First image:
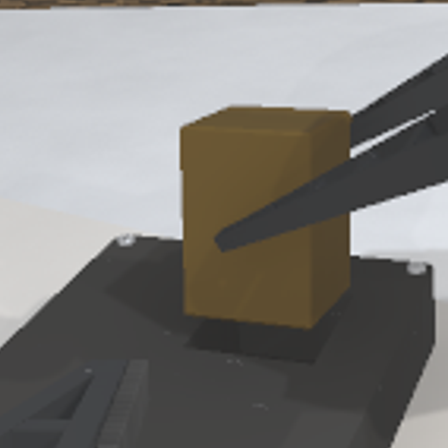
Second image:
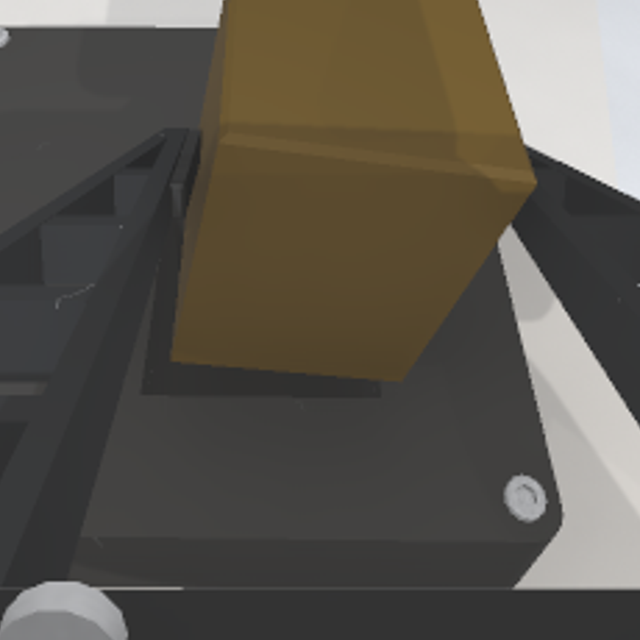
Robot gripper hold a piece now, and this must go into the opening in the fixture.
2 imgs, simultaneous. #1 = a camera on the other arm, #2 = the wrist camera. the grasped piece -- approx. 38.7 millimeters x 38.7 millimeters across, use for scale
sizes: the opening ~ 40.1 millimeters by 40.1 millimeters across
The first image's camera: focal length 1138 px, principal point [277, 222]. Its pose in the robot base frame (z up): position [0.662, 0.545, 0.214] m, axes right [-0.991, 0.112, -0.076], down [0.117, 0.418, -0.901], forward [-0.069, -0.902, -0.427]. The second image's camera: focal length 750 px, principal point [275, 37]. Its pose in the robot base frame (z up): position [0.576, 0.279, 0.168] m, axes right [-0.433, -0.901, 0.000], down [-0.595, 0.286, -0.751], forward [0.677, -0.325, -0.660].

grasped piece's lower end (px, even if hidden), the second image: [285, 269]
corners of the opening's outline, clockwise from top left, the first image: [233, 282], [353, 295], [313, 364], [182, 347]
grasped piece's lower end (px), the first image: [270, 302]
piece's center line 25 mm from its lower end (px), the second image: [316, 187]
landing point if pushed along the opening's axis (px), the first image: [271, 313]
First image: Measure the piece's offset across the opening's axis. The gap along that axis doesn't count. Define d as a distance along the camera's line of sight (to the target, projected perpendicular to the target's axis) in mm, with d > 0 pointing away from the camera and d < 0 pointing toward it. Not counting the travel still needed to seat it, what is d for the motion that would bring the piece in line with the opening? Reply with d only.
-4.4
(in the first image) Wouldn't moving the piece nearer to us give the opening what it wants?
Yes
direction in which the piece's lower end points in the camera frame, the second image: [-0.19, 0.74, 0.65]
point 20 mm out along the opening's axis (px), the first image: [265, 261]
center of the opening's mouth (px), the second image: [263, 287]
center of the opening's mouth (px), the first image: [270, 320]
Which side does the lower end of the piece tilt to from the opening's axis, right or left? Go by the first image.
left
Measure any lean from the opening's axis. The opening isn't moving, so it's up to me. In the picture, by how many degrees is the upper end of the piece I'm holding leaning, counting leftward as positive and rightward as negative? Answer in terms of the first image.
-4°
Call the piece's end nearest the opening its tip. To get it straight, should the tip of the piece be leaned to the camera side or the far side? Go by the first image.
Lean it 10° to the far side.
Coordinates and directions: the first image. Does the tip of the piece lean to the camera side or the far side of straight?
It leans to the camera side, by 10°.
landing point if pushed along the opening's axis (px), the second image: [285, 280]
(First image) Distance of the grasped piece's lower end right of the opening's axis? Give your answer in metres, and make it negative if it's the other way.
0.0003
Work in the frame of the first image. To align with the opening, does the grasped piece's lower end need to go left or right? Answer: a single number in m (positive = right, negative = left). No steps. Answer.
-0.0003
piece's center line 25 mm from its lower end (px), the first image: [269, 222]
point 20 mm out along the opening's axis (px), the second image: [262, 223]
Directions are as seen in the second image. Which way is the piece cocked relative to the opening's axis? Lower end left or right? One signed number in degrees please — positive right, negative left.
-11
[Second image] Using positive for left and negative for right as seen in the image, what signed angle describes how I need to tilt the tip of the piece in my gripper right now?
-11°
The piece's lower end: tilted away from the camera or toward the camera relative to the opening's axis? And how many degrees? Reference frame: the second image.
0°
